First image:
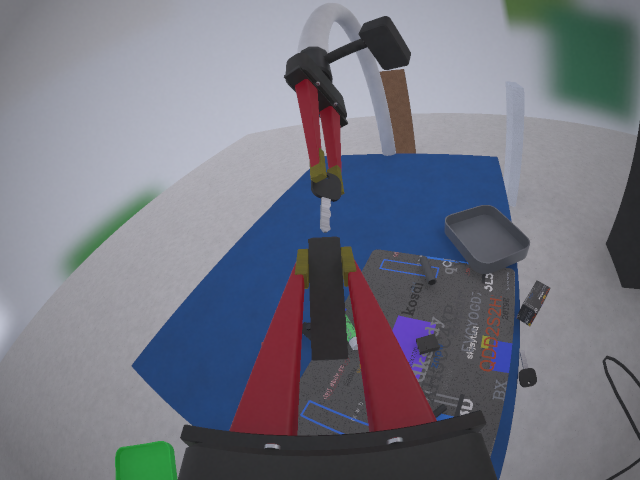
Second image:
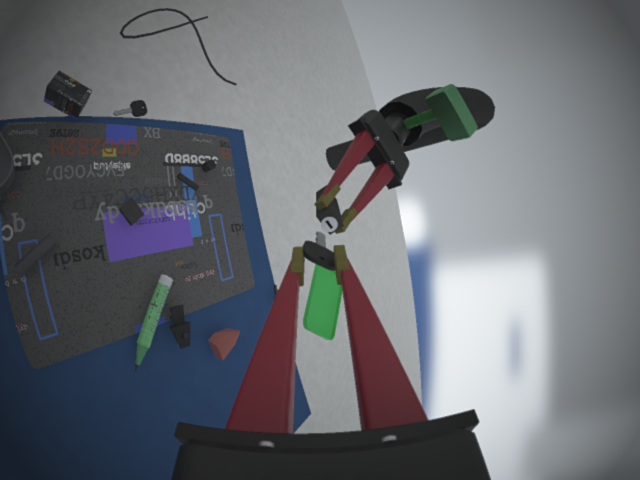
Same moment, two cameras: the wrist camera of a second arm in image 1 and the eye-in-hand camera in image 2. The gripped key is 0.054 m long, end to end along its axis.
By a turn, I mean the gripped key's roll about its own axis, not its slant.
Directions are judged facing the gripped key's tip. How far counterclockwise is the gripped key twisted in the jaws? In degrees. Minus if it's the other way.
30
